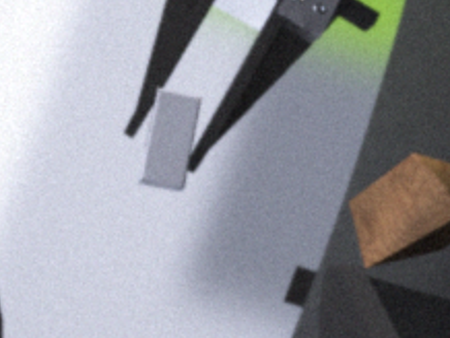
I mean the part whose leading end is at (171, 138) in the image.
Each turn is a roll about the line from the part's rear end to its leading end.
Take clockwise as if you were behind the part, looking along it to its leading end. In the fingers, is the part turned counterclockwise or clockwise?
clockwise
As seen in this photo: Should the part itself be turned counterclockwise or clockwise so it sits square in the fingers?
clockwise
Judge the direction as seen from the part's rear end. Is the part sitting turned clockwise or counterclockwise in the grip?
clockwise
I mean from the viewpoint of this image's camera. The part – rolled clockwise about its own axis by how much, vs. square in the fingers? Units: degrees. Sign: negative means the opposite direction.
-19
